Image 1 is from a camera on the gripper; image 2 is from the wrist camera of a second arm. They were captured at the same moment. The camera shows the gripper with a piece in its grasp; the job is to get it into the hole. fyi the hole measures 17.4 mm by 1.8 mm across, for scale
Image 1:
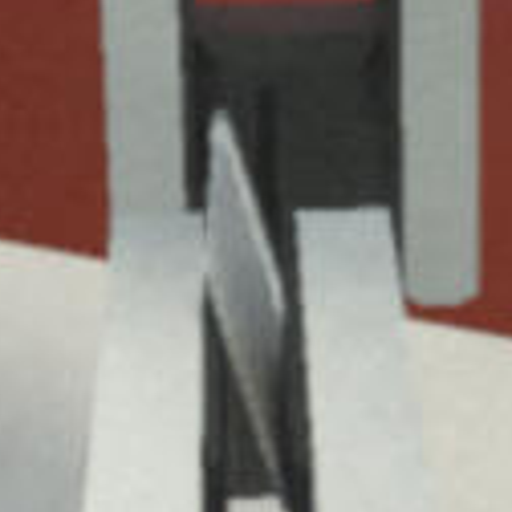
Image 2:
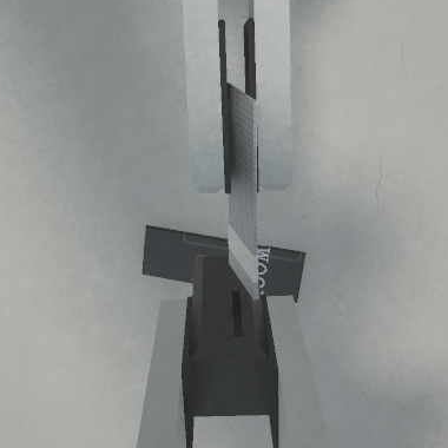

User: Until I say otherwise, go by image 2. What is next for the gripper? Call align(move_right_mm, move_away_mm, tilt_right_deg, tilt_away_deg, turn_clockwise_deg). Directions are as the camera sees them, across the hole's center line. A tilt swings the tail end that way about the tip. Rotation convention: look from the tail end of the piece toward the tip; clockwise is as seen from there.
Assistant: align(-1.5, 1.1, -1, -2, 16)
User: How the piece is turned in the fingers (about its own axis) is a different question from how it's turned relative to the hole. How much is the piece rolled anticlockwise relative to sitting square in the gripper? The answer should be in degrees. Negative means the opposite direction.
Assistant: 15.9
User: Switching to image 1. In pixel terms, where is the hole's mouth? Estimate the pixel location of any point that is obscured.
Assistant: (268, 193)
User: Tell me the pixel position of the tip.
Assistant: (251, 207)
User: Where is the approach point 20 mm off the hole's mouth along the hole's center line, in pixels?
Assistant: (272, 259)
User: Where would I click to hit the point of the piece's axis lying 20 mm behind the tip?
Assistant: (250, 286)
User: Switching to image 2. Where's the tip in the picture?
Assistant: (242, 280)
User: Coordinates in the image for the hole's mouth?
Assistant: (237, 311)
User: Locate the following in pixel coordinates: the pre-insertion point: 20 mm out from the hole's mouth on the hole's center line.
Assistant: (234, 230)
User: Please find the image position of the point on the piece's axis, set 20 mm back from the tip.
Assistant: (241, 193)
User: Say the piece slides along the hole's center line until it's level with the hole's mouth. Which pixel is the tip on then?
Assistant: (243, 314)
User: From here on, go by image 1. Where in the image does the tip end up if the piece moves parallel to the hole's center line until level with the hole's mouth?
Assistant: (250, 180)
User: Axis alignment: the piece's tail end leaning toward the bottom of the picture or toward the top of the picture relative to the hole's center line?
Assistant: Down
